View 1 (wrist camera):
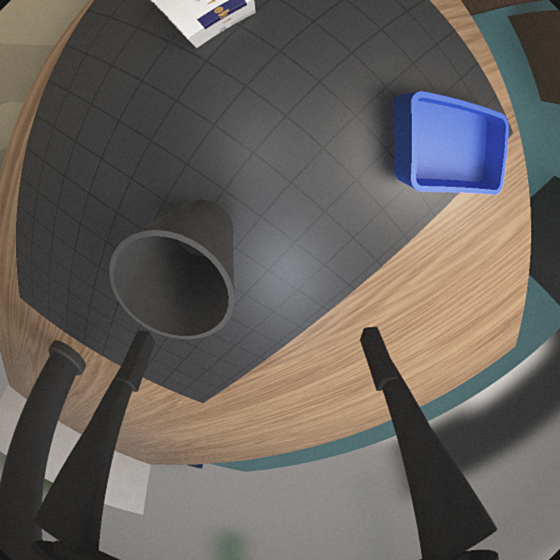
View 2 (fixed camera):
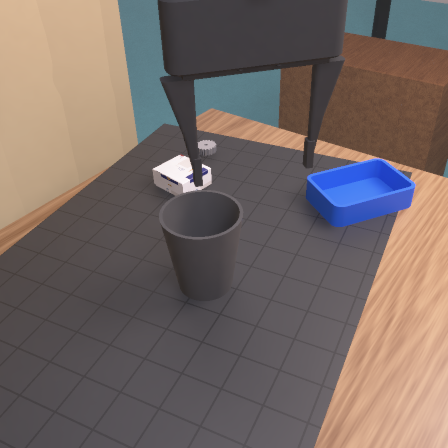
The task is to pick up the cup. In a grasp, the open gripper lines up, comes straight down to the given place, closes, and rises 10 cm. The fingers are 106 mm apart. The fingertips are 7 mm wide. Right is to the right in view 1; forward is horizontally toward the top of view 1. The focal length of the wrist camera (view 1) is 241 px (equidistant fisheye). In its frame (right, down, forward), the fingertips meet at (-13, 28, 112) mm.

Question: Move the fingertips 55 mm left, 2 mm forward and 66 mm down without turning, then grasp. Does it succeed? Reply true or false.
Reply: true
